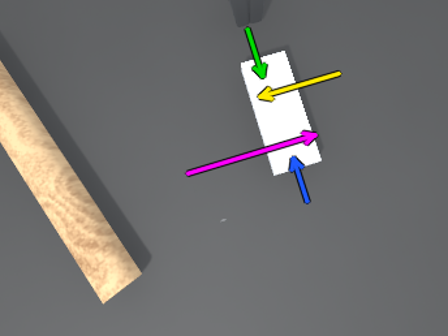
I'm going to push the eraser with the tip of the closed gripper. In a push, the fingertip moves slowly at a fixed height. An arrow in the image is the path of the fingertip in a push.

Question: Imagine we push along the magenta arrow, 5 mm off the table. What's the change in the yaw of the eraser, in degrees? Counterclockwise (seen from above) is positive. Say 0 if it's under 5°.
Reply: 51
